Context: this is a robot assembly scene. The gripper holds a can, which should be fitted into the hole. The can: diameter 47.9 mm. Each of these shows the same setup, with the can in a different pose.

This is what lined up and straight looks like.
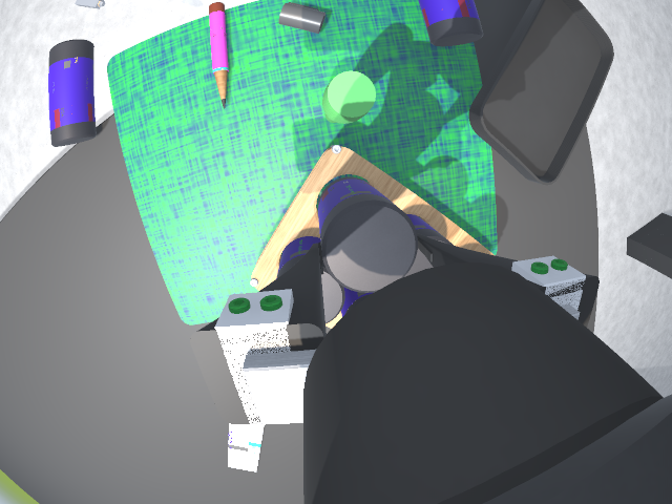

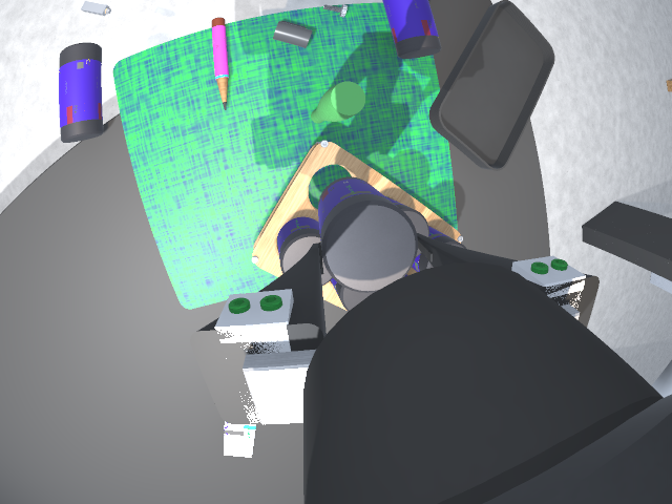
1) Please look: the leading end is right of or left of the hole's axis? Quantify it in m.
0.0009 m left

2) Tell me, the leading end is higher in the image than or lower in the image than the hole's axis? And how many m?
0.0048 m lower

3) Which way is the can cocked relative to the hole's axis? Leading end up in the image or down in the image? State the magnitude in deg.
1° up

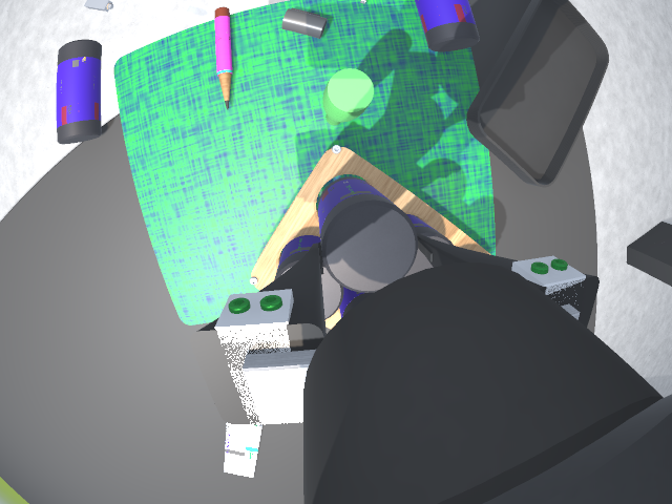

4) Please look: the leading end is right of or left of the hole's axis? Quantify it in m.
0.0001 m right

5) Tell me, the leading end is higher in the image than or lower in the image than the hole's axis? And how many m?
0.0001 m higher

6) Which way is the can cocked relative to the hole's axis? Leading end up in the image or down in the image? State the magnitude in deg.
2° up

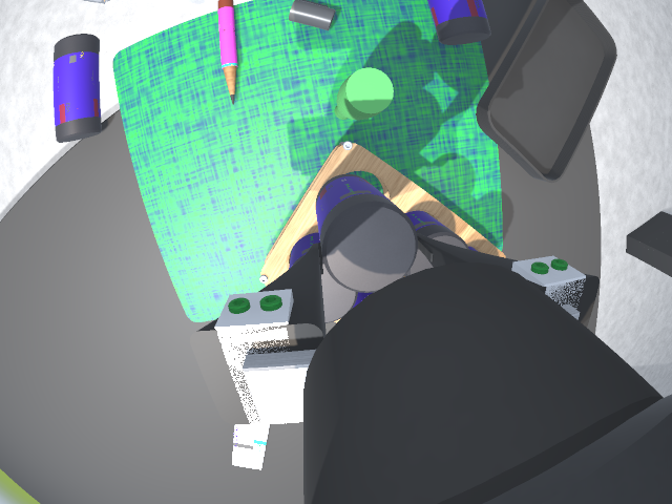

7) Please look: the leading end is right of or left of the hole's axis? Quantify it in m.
0.0102 m left

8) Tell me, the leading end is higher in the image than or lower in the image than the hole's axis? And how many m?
0.0003 m lower

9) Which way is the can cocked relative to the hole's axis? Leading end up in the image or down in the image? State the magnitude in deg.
1° up

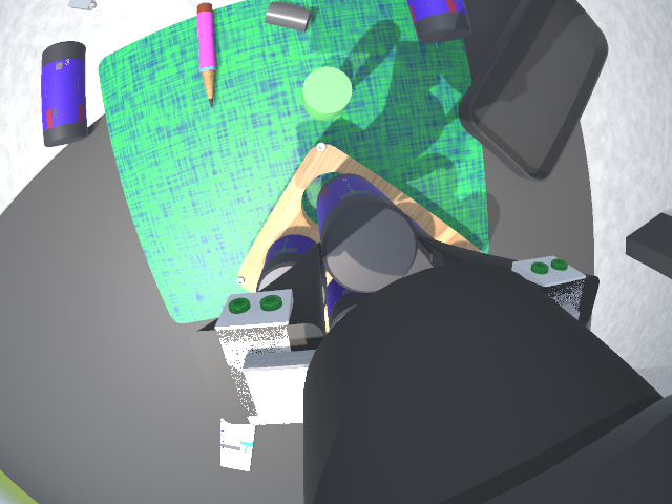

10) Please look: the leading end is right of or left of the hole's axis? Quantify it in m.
0.0105 m right

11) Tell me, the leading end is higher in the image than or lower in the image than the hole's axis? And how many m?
0.0010 m higher

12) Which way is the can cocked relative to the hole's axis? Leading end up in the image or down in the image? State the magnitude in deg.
2° up

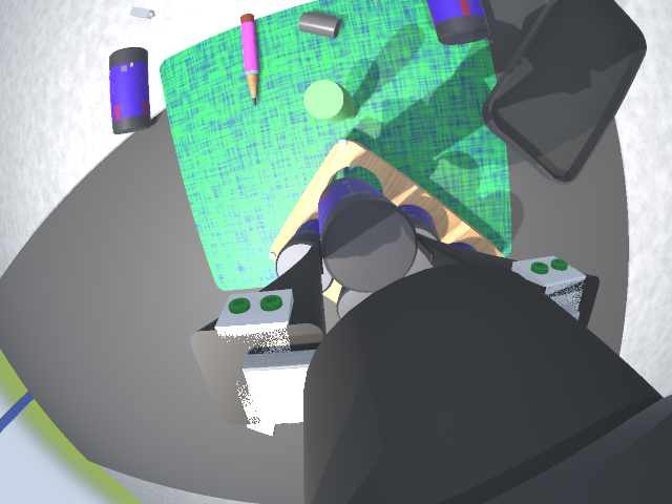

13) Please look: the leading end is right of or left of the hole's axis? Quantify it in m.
0.0000 m

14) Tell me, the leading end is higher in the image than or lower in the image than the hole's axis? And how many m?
0.0031 m lower

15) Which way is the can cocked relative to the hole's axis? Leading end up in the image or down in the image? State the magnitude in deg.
2° down

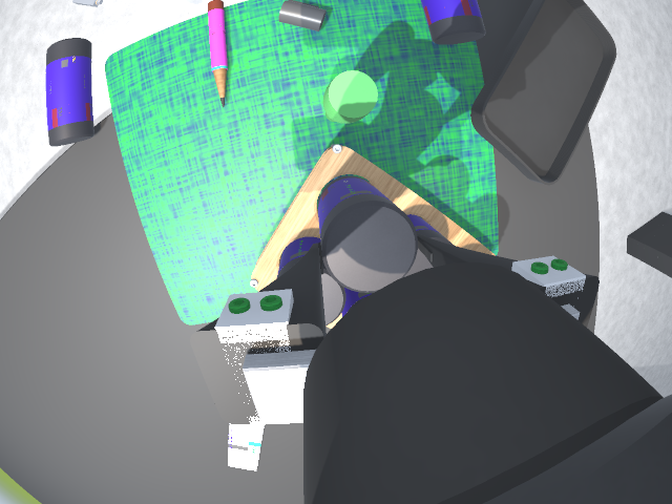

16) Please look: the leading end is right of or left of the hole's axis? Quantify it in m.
0.0003 m left

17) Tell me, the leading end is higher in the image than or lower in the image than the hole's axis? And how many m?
0.0005 m higher

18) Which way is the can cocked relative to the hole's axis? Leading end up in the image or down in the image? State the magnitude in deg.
0°

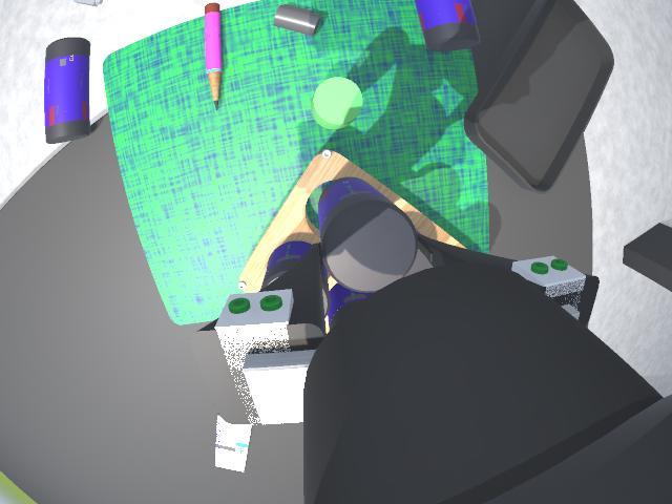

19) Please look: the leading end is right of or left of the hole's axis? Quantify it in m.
0.0087 m right

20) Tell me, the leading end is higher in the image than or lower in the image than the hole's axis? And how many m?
0.0038 m higher

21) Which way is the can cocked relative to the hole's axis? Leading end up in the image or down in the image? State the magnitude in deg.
0°
